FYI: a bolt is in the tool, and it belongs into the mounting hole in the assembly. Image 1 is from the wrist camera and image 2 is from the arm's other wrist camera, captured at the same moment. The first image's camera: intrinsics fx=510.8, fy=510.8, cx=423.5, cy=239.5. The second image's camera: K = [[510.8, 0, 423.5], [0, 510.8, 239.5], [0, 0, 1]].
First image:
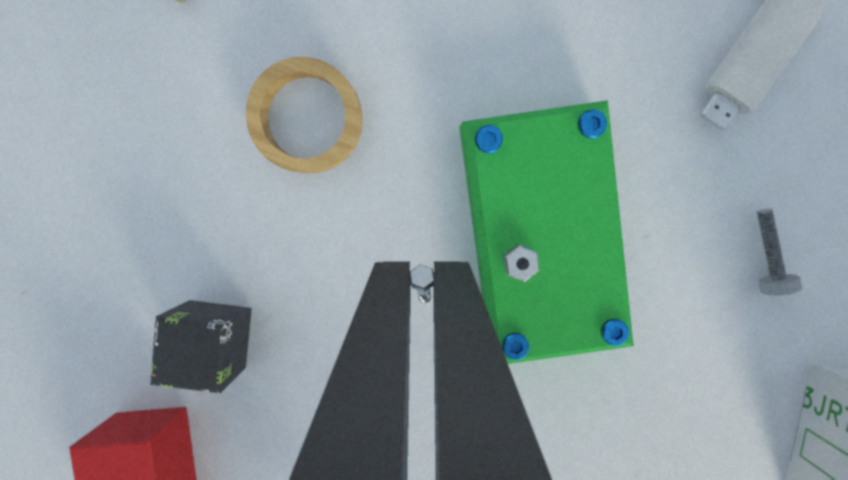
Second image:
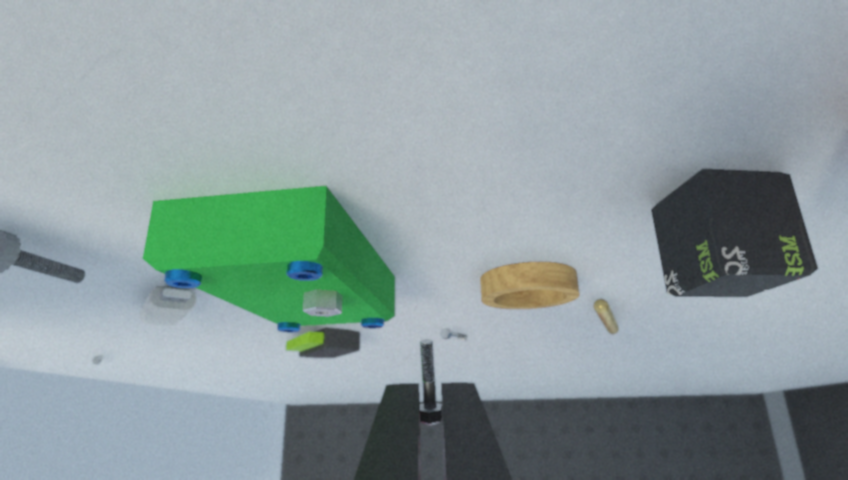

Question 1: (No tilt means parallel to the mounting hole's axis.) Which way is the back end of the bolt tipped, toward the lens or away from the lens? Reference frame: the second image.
Away from the lens
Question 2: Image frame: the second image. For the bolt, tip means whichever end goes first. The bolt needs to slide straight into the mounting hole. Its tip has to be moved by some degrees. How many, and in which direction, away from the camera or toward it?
26 degrees, away from the camera.
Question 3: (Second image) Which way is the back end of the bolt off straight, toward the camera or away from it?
Away from the camera, by 26°.
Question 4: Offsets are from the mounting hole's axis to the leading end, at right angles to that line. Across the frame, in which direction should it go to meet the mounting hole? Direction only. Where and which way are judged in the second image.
left
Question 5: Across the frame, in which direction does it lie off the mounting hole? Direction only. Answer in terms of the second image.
right
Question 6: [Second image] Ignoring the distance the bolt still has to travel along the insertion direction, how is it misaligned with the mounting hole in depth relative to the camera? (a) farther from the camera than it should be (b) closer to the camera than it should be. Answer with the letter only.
b
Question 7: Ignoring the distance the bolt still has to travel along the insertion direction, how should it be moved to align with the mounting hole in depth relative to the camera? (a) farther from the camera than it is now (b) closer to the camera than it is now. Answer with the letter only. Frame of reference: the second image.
a
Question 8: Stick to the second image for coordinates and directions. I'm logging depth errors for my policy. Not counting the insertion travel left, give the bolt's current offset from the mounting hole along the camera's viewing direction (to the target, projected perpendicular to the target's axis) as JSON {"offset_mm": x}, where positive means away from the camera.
{"offset_mm": -9.2}
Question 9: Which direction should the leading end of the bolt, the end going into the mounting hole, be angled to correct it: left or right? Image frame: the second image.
right
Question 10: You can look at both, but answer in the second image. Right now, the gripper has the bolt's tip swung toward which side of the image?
Left
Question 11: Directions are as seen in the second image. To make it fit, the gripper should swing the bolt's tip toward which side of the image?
Right
